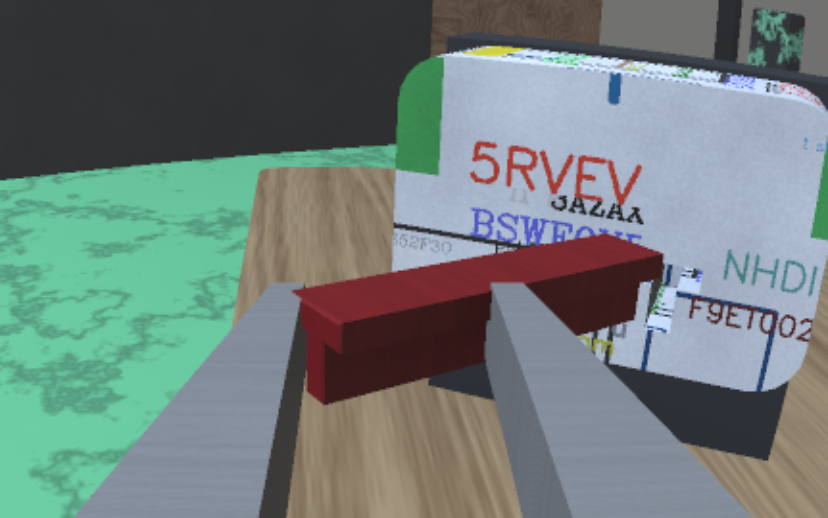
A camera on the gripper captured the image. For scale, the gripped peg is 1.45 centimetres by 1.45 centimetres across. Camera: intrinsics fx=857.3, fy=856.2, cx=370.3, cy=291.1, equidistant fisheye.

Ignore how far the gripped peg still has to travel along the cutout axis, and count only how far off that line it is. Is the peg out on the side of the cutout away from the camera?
No
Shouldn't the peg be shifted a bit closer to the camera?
No
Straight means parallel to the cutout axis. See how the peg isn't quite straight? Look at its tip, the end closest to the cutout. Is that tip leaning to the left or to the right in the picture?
Right
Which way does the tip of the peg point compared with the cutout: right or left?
Right
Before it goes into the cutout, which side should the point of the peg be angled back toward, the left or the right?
It should be angled back toward the left.
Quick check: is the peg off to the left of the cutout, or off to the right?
It's off to the left.
